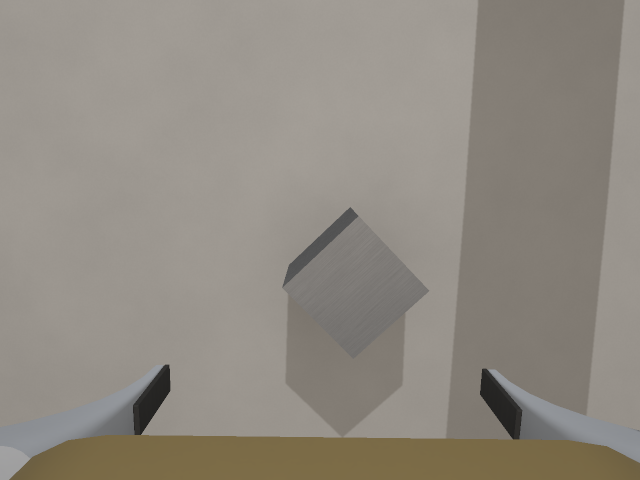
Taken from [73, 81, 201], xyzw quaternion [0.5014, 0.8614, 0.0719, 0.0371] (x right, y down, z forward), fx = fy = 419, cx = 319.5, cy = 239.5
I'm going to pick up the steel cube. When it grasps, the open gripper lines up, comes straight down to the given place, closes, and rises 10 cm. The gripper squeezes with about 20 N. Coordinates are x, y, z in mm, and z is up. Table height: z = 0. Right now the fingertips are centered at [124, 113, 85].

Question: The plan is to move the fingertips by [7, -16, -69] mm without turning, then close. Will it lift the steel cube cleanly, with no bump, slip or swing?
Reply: No
